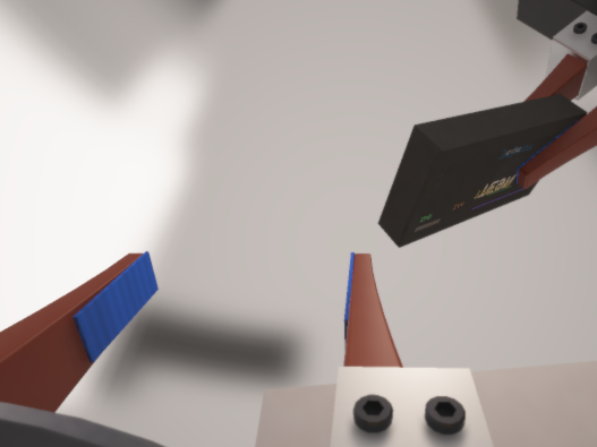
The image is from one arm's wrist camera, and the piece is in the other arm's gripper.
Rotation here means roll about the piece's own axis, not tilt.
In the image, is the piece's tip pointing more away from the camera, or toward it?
Toward
